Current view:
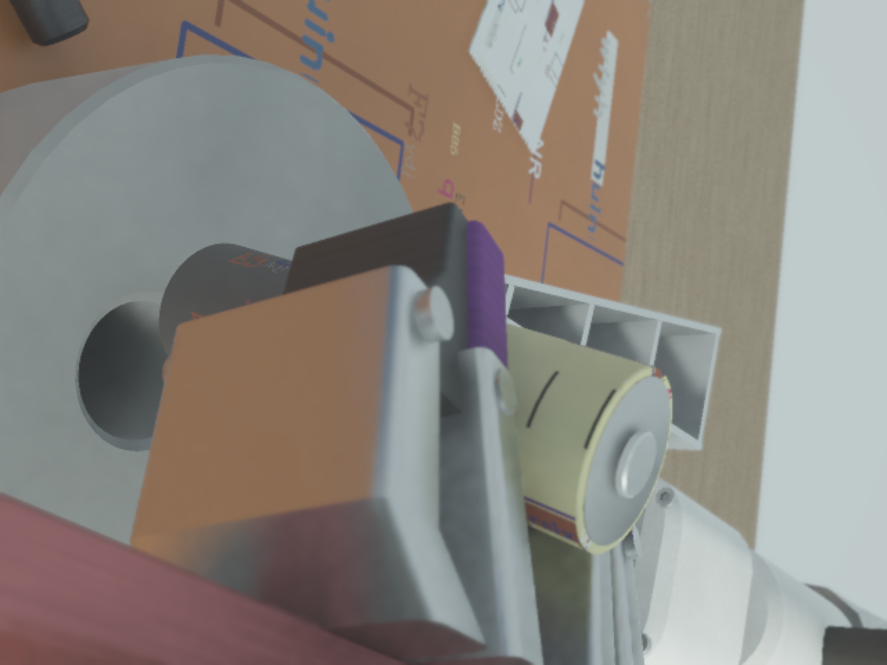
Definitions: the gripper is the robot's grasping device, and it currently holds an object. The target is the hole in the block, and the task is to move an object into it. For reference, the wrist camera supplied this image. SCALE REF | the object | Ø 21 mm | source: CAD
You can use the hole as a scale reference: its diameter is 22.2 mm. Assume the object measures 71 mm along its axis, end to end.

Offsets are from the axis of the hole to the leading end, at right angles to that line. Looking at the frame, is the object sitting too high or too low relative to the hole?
Too high

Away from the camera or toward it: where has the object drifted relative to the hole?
Away from it

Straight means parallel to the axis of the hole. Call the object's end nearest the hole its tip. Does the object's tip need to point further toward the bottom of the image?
Yes

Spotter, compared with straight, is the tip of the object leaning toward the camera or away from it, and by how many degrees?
Away from the camera, 2°
